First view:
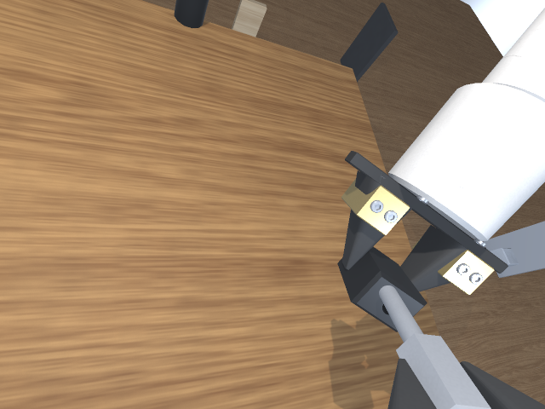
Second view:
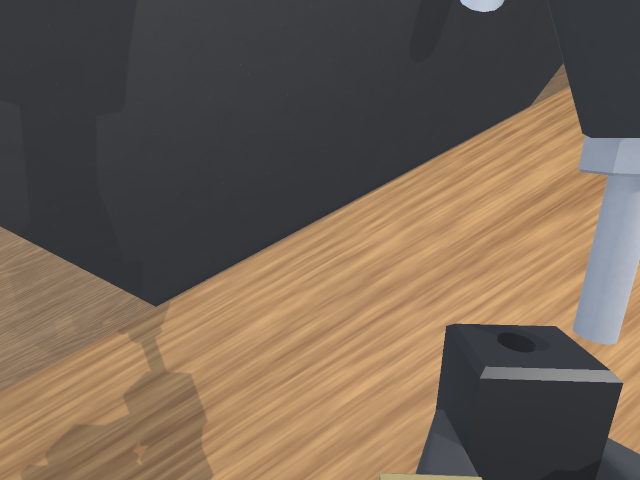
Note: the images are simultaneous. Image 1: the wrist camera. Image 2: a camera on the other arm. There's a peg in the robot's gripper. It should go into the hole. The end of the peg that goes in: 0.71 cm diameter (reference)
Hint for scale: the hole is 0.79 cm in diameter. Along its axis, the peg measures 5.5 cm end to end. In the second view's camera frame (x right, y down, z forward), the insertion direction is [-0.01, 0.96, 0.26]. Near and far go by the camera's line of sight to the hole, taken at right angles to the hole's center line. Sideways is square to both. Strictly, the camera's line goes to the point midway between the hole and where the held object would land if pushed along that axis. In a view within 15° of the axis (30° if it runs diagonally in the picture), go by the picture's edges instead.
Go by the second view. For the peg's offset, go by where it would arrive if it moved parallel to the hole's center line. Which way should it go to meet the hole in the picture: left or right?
Left
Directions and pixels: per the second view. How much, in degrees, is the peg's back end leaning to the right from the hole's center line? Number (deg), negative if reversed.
0
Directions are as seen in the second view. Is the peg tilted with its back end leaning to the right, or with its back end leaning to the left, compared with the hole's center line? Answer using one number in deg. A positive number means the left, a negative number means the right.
0
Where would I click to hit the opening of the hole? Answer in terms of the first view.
(391, 307)
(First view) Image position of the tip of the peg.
(387, 292)
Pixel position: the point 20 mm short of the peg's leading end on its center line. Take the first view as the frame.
(406, 326)
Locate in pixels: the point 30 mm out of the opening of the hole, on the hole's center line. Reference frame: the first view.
(420, 362)
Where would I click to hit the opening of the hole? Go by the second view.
(515, 342)
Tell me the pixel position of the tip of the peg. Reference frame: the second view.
(594, 334)
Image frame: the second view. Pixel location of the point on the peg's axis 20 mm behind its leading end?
(618, 237)
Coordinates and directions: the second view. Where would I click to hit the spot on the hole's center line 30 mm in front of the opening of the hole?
(540, 210)
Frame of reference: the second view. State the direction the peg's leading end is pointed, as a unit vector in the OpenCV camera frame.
[-0.01, 0.96, 0.26]
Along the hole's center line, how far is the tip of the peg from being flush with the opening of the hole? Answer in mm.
6.4 mm
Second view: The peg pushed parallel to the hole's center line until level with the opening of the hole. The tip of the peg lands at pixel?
(587, 362)
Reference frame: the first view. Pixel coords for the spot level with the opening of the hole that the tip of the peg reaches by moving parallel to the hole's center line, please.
(382, 284)
